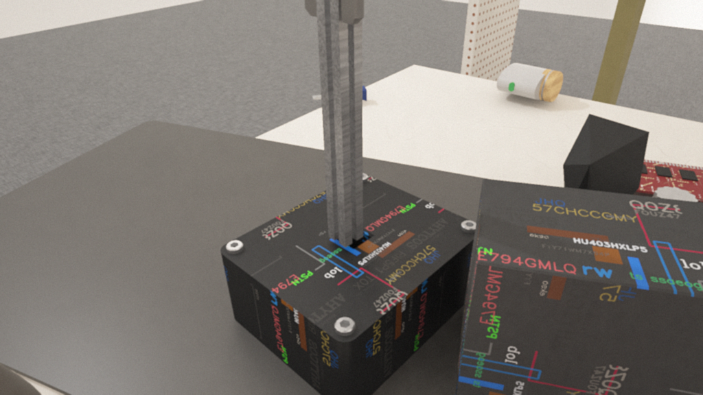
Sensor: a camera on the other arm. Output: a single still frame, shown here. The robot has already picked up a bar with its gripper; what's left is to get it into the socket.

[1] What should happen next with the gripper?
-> Shift the bar 3 mm right and 3 mm farther from the camera. Then guide it straight in.
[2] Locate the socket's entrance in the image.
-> x=353, y=235
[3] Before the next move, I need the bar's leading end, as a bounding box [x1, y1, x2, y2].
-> [328, 226, 363, 247]
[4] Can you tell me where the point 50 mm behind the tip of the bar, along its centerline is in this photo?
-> x=342, y=123
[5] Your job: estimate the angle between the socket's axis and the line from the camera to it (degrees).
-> 53.2°
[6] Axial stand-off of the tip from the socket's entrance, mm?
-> 2 mm
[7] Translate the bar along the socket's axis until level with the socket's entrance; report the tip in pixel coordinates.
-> x=345, y=240
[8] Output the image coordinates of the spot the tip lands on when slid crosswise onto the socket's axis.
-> x=353, y=232
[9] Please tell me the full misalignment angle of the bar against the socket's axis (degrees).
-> 0.0°
